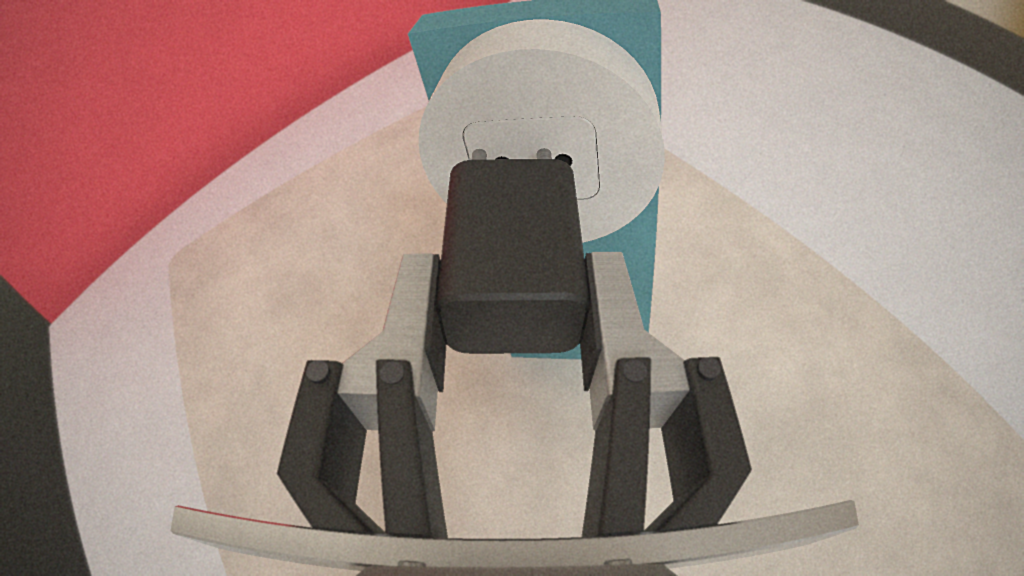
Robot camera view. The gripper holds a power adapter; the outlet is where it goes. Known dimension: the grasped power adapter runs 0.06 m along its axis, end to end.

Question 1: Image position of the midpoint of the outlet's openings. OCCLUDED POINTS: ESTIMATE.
[532, 162]
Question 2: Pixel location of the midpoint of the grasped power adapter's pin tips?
[511, 152]
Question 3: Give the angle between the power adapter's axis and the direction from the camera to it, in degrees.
40
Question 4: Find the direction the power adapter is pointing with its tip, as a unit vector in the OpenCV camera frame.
[-0.01, -0.82, 0.58]
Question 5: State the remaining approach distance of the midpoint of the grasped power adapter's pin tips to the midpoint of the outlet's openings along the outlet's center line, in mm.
4.5 mm
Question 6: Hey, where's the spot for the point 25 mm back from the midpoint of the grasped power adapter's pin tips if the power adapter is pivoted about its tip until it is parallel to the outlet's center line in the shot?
[497, 210]
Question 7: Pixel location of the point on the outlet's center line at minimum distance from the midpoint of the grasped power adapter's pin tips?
[531, 171]
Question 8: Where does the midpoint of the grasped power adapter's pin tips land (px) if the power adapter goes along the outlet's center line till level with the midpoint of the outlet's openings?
[513, 144]
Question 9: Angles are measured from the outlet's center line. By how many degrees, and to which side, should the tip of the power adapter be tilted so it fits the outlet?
9° to the right
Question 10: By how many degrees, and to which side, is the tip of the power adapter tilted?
9° to the left
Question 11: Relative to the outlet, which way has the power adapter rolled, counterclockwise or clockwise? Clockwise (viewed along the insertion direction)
clockwise
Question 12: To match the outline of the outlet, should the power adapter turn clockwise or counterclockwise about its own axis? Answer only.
counterclockwise
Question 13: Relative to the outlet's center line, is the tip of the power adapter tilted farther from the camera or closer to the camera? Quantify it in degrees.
1° closer
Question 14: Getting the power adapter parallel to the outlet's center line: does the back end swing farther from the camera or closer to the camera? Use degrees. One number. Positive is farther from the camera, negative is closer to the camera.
-1
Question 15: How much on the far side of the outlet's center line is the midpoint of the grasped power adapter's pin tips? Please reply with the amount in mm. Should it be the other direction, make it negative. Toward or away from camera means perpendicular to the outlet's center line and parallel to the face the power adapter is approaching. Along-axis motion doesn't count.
-5.4
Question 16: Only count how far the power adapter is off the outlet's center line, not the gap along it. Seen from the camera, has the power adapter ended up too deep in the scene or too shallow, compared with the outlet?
Too shallow
